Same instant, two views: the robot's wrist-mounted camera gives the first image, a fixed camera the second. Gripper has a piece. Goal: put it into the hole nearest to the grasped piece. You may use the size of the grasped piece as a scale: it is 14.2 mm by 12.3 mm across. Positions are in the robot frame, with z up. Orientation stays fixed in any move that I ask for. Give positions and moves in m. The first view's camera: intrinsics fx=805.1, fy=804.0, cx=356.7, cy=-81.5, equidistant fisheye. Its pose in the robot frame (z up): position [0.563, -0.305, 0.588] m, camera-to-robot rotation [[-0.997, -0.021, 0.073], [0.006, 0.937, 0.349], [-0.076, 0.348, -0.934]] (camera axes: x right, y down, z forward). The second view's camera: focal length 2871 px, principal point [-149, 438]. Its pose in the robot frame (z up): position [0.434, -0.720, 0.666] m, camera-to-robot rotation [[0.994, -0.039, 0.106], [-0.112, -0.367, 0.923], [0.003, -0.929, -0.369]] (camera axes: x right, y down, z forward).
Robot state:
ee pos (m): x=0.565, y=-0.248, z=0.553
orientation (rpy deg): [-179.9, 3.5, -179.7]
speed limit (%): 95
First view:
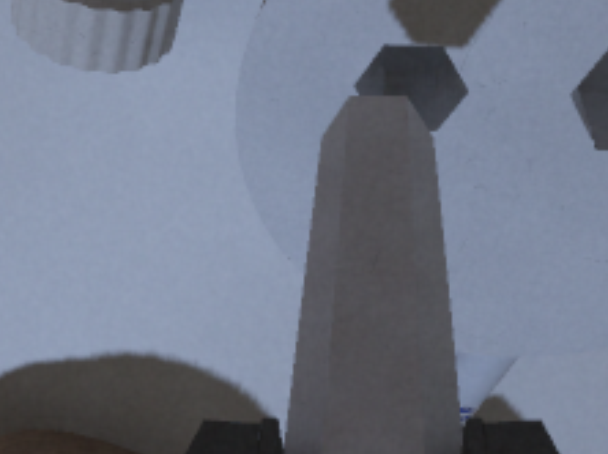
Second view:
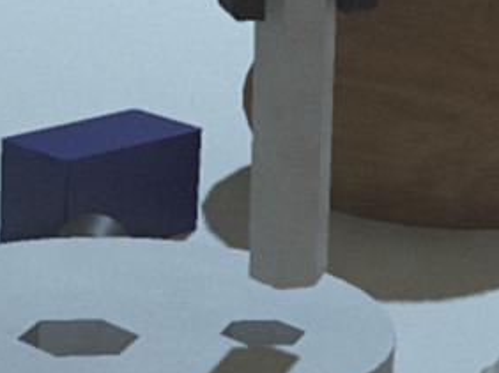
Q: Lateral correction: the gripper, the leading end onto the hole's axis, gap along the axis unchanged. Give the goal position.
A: x=0.561, y=-0.249, z=0.553
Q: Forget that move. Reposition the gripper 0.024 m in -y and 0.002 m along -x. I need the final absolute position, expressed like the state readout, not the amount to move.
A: x=0.563, y=-0.272, z=0.553
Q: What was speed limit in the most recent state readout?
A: 95%
